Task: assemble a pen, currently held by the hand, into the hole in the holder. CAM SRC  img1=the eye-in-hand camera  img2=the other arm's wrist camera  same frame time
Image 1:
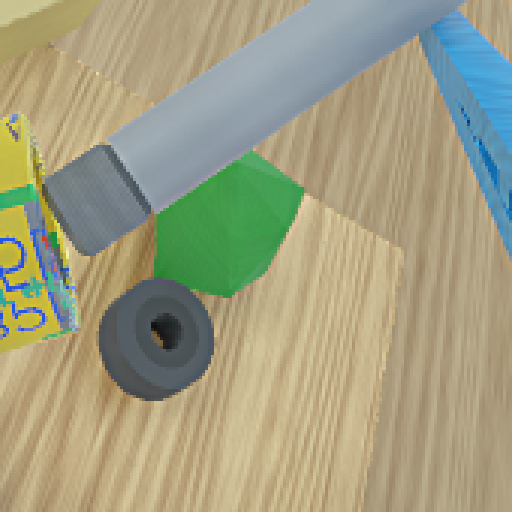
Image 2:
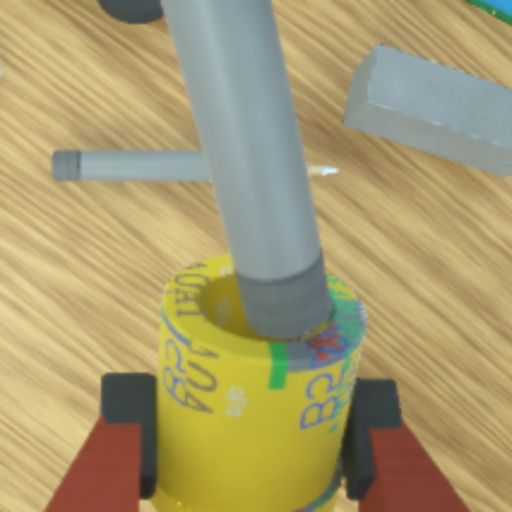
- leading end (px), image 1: x=61, y=222
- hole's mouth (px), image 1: x=51, y=219
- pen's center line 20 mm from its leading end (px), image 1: x=203, y=126
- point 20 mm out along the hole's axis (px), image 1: x=209, y=173
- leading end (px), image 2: x=290, y=316
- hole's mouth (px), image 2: x=265, y=301
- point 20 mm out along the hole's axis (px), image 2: x=282, y=157
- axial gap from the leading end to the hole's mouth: 0.15 cm
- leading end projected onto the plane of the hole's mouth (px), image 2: x=288, y=325
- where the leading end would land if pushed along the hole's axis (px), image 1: x=49, y=226

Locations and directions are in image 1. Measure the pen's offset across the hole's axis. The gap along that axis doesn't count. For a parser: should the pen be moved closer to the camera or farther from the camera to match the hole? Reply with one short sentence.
It should be moved farther from the camera.

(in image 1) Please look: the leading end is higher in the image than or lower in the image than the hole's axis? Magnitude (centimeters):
0.07 cm lower

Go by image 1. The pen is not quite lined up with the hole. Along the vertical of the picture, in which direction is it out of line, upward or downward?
Downward

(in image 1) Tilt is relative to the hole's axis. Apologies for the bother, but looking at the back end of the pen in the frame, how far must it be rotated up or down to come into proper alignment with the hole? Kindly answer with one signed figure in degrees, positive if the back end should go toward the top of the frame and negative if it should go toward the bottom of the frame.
-18°

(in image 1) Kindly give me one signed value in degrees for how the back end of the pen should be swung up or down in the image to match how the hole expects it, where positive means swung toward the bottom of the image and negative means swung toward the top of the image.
+18°

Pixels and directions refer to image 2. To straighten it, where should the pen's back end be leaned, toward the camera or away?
It should be leaned away from the camera.

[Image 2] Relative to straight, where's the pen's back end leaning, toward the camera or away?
It's leaning toward the camera.
